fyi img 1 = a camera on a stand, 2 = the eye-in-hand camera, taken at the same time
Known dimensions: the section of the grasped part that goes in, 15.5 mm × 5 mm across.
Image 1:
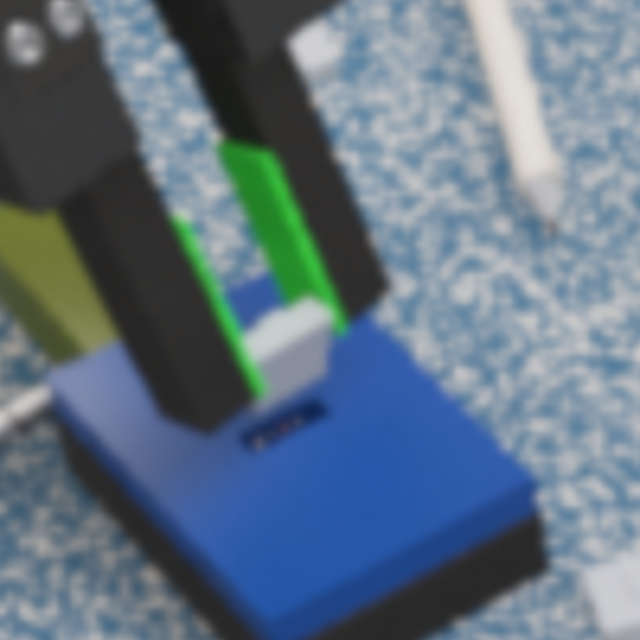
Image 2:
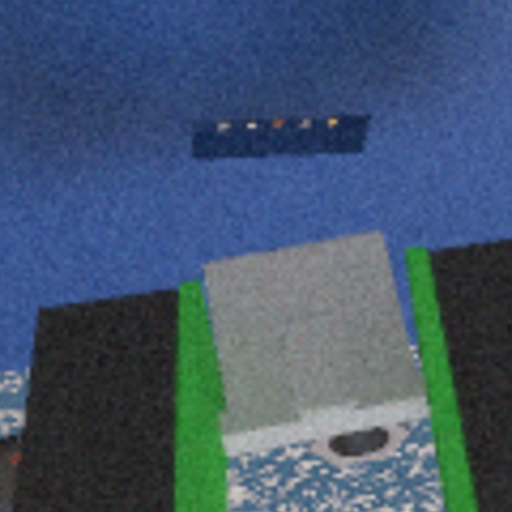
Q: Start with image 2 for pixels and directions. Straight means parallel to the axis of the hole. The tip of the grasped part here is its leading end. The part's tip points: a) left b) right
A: a

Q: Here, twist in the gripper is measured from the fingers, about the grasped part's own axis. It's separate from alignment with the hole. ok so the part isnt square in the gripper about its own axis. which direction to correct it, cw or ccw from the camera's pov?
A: ccw

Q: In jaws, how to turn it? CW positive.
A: -5°

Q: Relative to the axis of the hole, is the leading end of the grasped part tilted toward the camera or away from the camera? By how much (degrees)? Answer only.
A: toward, 11 degrees

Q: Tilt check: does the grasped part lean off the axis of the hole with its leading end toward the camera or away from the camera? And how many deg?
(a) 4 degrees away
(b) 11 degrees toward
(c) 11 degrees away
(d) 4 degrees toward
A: b

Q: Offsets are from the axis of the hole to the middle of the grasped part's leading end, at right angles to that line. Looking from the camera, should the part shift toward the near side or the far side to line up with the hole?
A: Near side

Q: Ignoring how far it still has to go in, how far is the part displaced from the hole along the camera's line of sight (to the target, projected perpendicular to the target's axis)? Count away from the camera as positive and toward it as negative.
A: +2.1 mm
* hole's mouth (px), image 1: (284, 424)
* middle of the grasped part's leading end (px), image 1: (281, 386)
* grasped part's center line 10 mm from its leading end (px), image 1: (282, 348)
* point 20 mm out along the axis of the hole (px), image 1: (267, 341)
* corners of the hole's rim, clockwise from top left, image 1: (236, 436), (315, 395), (332, 413), (253, 454)
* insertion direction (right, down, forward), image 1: [-0.03, 0.64, 0.77]
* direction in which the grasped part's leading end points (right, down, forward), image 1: [-0.21, 0.56, 0.80]
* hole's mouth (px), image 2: (280, 137)
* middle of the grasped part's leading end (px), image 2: (292, 256)
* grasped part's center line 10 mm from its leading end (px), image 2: (315, 368)
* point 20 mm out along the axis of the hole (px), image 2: (310, 331)
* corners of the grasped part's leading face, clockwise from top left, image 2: (202, 261), (381, 228), (379, 251), (205, 284)
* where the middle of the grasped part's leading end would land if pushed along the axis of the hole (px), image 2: (277, 152)
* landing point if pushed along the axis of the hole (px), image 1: (290, 432)

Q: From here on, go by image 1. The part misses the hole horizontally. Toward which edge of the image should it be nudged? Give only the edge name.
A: left

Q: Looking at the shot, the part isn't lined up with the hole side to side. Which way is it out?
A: Right
